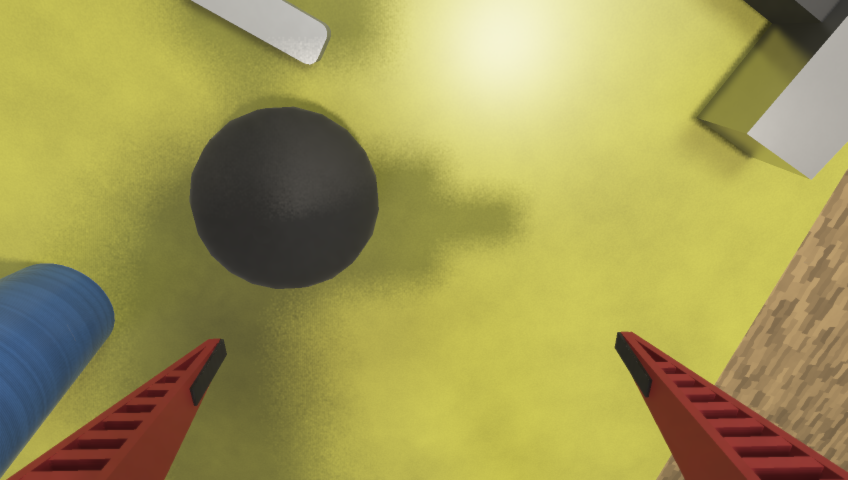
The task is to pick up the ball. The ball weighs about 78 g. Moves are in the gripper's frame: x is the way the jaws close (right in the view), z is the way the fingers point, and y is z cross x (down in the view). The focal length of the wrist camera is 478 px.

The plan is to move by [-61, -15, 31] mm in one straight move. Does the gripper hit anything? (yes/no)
no
